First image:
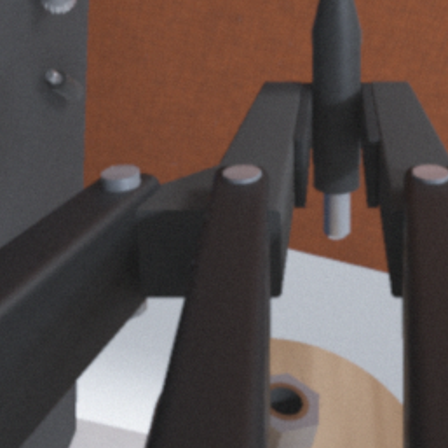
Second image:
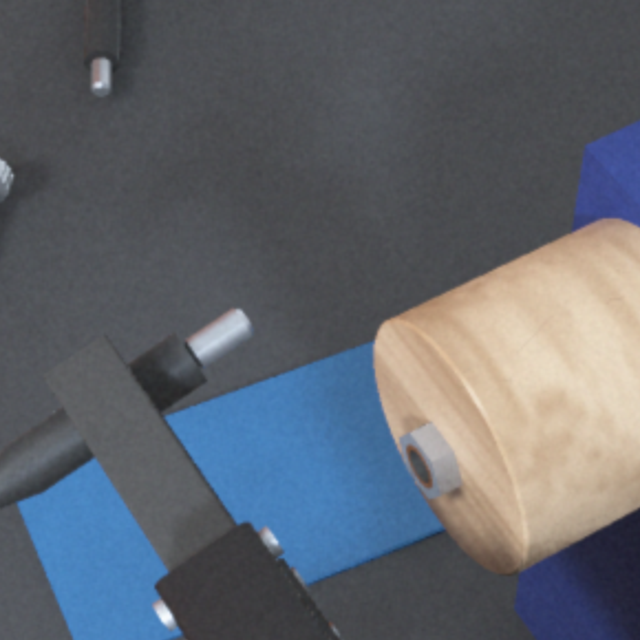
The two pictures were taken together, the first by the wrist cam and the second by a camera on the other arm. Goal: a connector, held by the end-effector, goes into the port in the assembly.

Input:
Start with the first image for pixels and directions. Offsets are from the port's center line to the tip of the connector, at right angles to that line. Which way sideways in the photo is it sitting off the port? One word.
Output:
right

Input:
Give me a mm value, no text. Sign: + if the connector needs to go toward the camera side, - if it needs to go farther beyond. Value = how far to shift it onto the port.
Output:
36

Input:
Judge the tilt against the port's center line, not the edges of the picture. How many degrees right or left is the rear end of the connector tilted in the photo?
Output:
14.7° left.

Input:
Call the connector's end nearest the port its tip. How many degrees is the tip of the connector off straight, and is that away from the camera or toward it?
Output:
2.8°, away from the camera
